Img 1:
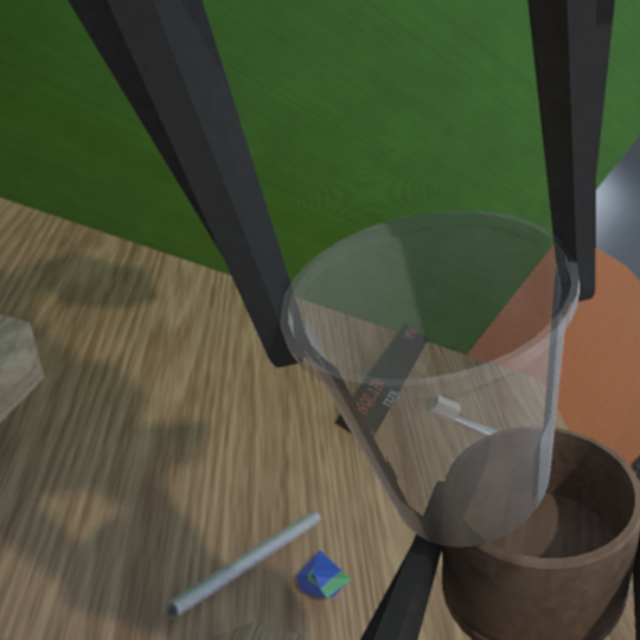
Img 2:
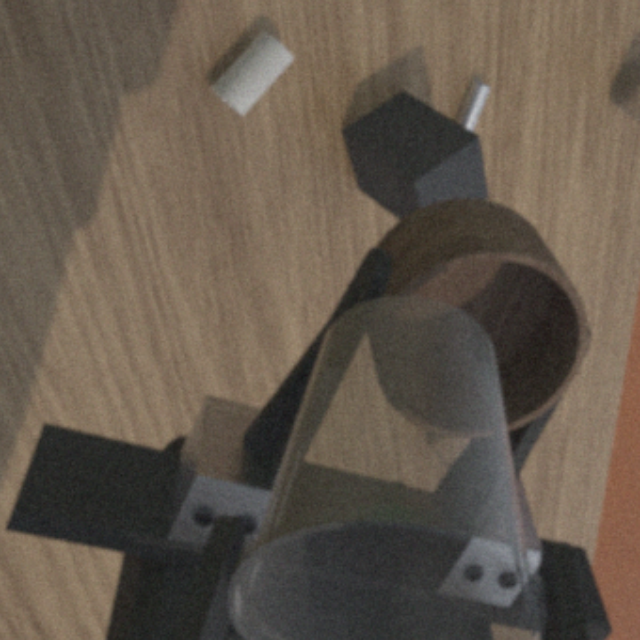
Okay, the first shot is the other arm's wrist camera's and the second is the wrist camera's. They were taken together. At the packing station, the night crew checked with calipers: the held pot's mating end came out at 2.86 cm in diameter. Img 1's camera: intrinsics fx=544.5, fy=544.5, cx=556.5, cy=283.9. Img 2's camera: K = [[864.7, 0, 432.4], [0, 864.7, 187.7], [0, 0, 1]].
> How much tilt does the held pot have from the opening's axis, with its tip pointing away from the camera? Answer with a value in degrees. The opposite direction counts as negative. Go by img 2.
-8
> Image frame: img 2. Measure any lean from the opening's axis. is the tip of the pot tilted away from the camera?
no
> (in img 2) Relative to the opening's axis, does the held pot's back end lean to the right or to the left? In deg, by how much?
left, 15 degrees
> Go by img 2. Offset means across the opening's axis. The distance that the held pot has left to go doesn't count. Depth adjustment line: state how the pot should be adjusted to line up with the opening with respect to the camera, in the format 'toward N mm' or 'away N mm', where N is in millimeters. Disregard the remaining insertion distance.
away 6 mm
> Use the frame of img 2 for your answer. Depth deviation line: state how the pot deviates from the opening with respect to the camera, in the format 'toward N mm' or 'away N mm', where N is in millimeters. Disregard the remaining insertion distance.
toward 6 mm
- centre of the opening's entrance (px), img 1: [545, 484]
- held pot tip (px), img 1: [472, 470]
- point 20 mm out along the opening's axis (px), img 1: [554, 394]
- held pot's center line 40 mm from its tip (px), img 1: [438, 297]
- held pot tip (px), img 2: [408, 360]
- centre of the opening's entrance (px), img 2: [483, 349]
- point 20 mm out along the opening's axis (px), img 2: [513, 422]
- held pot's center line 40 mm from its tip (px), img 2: [388, 592]
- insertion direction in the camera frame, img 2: [-0.18, -0.38, 0.91]
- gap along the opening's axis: 4 mm
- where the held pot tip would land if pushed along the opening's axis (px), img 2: [404, 346]
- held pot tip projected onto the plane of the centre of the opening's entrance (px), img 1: [471, 489]
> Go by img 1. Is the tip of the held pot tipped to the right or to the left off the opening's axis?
right
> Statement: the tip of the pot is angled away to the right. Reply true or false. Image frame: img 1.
true
